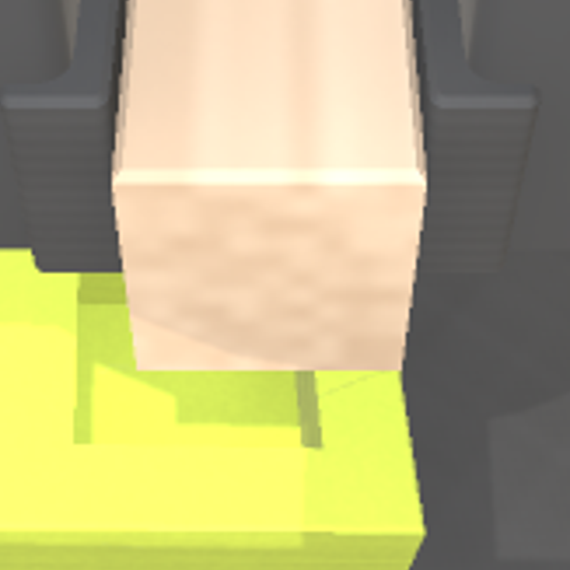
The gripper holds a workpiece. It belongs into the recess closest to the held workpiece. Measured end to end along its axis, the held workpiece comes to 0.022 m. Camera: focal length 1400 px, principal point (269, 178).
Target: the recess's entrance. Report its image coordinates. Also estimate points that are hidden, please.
(195, 343)

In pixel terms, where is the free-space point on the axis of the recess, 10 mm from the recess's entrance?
(209, 267)

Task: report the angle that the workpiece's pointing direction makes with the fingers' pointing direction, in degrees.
0.0°

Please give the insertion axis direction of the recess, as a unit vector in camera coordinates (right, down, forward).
[-0.15, 0.68, 0.72]

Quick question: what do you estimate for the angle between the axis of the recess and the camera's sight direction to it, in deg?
36.5°

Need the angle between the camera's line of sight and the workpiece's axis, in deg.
35.8°

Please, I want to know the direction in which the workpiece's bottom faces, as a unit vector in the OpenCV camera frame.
[0.00, 0.64, 0.77]

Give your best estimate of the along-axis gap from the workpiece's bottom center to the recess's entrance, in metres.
0.013 m

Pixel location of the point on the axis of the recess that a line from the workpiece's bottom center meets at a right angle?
(214, 239)

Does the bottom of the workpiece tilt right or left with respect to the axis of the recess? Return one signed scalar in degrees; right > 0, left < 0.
7.8

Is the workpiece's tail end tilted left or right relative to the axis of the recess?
Left

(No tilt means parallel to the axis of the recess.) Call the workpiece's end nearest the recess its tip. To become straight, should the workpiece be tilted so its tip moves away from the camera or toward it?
It should be tilted so its tip moves toward the camera.

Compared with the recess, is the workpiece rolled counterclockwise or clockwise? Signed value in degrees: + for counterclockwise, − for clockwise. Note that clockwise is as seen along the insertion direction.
-3.7

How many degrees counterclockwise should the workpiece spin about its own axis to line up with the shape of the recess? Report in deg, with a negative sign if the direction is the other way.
3.7

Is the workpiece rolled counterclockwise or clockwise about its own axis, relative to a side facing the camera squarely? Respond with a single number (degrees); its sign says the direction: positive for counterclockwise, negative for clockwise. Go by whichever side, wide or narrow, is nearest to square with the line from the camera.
0.0

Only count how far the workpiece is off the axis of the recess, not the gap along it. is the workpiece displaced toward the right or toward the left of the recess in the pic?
toward the right

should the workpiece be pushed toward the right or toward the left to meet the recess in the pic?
toward the left

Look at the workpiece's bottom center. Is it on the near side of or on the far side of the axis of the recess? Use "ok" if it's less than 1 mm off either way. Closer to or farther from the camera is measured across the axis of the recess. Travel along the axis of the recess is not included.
Near side
